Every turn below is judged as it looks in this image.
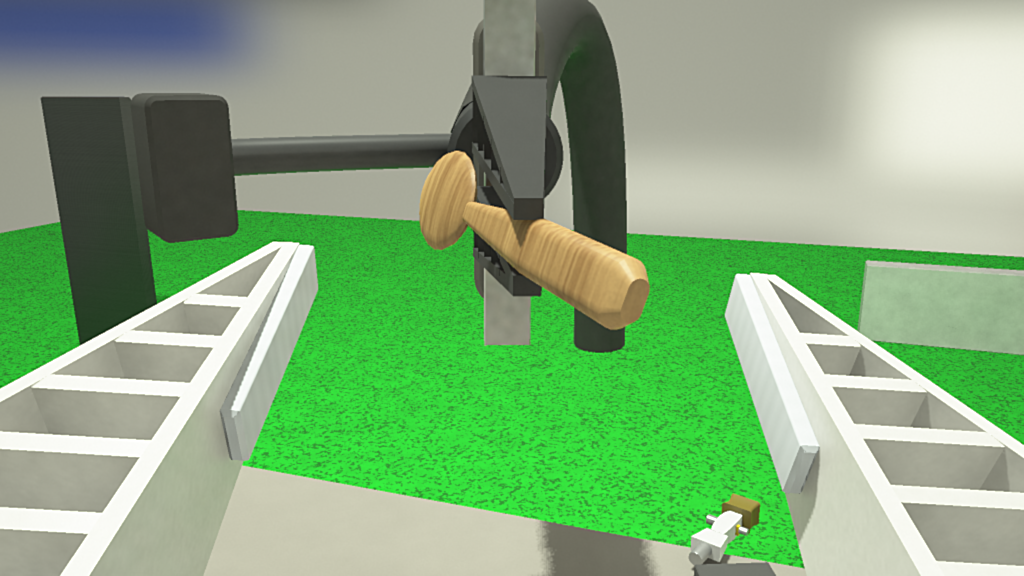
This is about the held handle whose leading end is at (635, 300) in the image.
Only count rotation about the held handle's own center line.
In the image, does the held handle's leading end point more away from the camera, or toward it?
Toward

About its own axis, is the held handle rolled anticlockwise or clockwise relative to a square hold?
Clockwise

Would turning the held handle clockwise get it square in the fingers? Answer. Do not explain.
No
